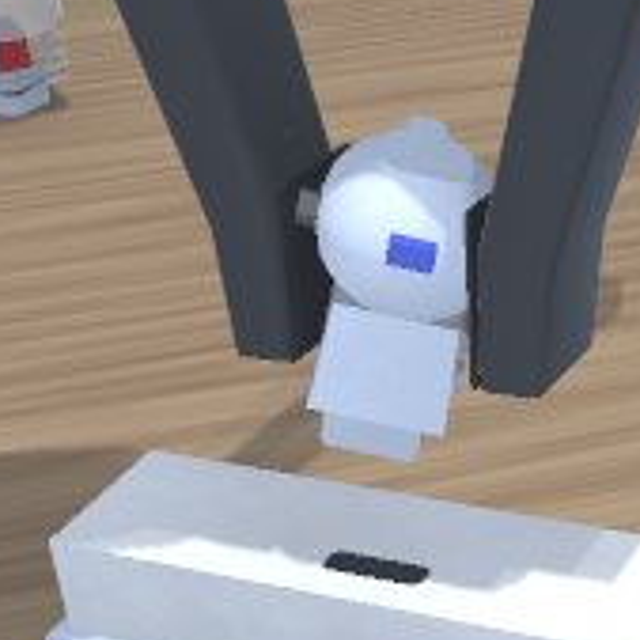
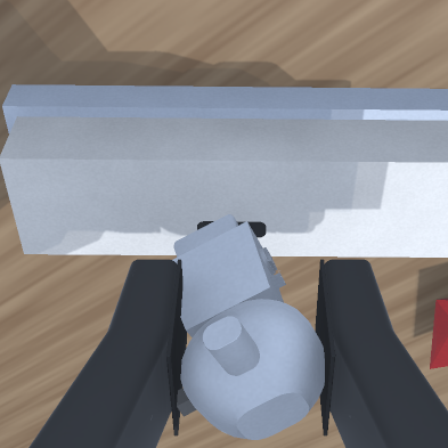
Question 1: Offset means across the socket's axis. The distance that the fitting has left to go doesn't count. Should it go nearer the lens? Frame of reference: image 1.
Yes
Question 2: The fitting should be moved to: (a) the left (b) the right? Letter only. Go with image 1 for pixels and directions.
a
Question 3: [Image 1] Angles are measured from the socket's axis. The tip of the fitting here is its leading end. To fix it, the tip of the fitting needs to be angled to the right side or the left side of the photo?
It needs to be angled to the right side.
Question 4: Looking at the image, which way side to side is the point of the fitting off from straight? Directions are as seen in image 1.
Left
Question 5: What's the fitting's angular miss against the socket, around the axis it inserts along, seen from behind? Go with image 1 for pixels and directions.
22.1 degrees counterclockwise
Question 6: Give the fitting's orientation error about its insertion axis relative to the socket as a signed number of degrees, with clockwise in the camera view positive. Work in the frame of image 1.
-22.1°
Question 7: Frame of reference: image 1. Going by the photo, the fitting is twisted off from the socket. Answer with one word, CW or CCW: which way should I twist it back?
CW
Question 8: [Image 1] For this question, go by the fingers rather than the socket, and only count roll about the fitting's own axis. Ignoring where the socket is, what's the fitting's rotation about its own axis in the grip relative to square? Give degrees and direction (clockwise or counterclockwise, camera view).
21.3° counterclockwise
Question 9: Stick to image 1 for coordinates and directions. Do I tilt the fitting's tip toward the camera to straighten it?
Yes.
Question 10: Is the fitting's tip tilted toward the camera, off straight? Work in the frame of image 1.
No.
